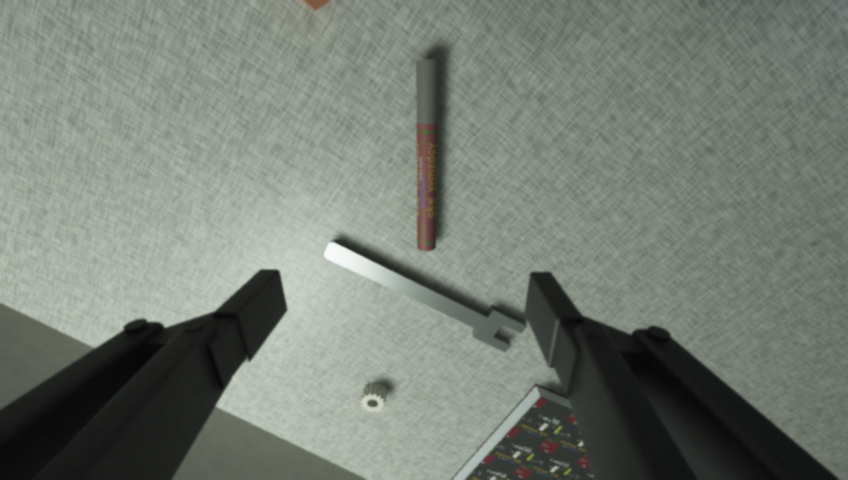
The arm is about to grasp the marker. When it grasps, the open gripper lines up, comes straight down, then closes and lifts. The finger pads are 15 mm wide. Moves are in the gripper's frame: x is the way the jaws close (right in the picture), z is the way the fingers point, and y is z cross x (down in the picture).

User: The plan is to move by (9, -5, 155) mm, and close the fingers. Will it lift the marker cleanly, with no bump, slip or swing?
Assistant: Yes.
